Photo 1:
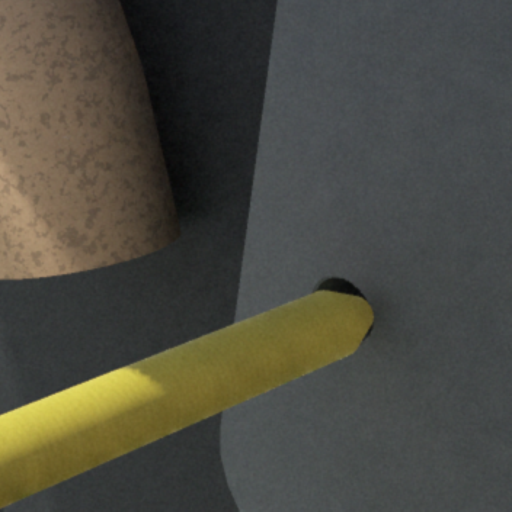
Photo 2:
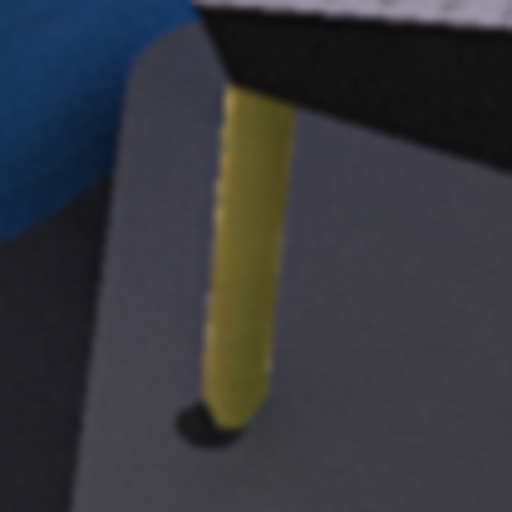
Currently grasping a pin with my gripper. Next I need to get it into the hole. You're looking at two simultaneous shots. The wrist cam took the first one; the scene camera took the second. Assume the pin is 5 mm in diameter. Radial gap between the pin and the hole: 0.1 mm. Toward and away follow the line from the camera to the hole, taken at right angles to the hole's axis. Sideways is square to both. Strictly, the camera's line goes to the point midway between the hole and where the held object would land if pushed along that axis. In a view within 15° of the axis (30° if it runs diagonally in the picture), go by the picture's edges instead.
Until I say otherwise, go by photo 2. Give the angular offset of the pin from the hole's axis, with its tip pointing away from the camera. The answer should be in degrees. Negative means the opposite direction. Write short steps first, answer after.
If it were straight, the pin would be seen about 45° from end-on
It's seen about 45° from end-on
Its back end leans 45 - 45 = 0°
Answer: 0

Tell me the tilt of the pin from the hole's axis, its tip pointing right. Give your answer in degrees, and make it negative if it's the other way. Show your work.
Tip at [232, 417]
30 mm back along its center line: [260, 122]
If it were straight, that would be at [262, 122]
The difference has a component of 1.9 px left
At about 13.86 px/mm, that's 1.9 / 13.86 = 0.1 mm
Its back end leans asin(0.1 / 30) = 0° that way
Answer: 0

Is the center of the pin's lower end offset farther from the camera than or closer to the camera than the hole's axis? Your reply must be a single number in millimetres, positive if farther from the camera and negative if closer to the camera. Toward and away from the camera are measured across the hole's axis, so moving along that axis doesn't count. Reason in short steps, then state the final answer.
Photo 2: tip at [232, 417], hole at [210, 424]
Photo 1: tip at [359, 312], hole at [341, 311]
Let g be the gap along the axis, d the offset away from photo 2's camera, and s the offset to the right in photo 2
s ≈ 1.6 mm
In photo 2 it looks 0.7 mm out along the axis: 0.7 g + 0.71 d = 0.7
In photo 1 it looks -1.1 mm out along the axis: 0.7 g - 0.51 d - 0.5 s = -1.1
Solving: g = 0.2 mm, d = 0.8 mm
Answer: +0.8

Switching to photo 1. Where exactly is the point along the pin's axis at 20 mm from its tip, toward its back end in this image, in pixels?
[158, 395]

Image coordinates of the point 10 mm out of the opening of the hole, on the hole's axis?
[248, 350]

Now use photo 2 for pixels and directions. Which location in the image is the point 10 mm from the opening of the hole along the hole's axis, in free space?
[219, 331]

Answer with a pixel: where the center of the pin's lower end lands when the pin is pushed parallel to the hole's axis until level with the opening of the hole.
[231, 418]

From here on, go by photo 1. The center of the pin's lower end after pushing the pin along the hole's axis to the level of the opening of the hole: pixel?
[360, 311]
